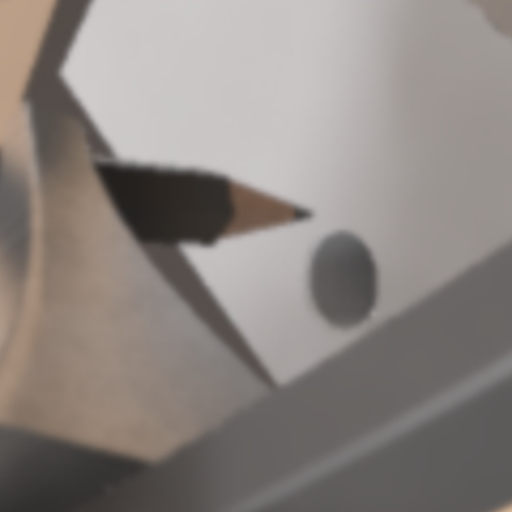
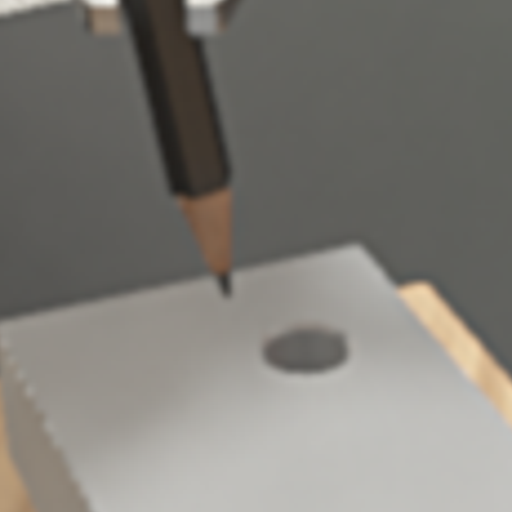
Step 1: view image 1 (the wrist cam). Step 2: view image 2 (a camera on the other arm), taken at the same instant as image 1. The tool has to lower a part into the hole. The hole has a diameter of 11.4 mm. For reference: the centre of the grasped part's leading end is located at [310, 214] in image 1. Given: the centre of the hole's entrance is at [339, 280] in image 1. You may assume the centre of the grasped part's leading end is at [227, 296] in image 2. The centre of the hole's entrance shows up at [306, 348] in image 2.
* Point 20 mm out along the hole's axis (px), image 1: [199, 291]
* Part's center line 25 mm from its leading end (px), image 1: [140, 201]
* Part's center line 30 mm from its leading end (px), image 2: [176, 79]
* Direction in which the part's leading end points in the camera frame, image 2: [0.17, 0.79, 0.60]
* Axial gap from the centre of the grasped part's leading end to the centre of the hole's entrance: 10 mm
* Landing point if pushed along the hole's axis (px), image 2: [230, 365]
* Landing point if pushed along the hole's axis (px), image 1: [380, 211]
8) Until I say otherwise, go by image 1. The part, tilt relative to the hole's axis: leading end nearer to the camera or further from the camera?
Further
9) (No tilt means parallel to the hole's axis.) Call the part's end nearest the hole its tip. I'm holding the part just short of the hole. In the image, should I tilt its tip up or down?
Up
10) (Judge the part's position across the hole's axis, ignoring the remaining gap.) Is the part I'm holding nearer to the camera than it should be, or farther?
It's nearer than it should be.
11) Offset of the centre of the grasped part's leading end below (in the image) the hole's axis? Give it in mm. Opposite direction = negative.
-7
